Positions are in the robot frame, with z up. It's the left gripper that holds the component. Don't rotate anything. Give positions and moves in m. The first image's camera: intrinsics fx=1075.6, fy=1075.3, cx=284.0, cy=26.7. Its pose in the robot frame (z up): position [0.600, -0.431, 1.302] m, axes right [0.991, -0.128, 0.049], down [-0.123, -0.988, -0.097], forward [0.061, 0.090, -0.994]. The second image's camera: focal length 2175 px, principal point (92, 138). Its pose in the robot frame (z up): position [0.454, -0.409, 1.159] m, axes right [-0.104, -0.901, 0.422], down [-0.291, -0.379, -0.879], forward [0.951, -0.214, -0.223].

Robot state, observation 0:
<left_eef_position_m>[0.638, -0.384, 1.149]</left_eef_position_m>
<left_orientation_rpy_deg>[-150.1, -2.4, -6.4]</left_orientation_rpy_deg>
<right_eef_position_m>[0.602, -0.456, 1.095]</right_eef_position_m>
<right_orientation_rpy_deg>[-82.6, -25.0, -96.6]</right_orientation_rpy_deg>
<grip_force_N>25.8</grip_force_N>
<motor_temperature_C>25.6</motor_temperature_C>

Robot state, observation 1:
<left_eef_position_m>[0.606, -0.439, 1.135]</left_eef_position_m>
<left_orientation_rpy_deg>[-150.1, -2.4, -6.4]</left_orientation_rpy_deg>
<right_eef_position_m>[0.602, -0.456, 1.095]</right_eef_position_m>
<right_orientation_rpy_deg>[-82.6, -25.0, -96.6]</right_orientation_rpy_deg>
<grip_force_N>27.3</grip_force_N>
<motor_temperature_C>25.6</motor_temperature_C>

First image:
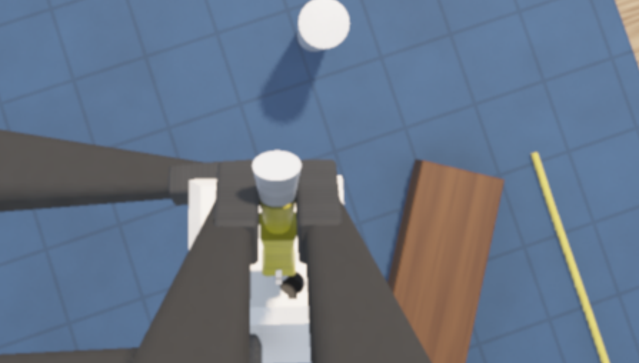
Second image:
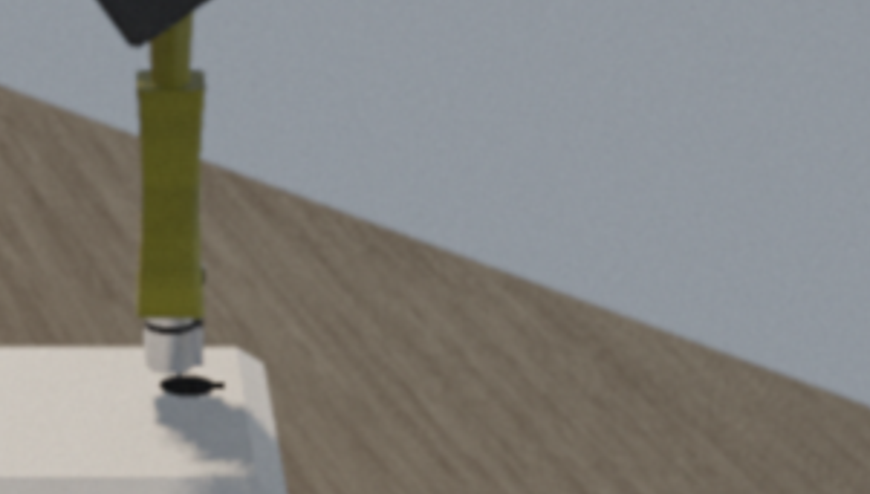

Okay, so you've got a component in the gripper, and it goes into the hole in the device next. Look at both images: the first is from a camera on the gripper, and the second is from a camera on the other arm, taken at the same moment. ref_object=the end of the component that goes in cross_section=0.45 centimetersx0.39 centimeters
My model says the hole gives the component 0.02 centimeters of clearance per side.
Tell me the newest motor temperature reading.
25.6 C
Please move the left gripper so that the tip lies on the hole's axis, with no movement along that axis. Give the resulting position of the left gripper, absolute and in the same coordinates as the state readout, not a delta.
[0.608, -0.441, 1.136]
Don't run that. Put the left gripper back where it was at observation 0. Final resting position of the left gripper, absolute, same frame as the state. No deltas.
[0.638, -0.384, 1.149]
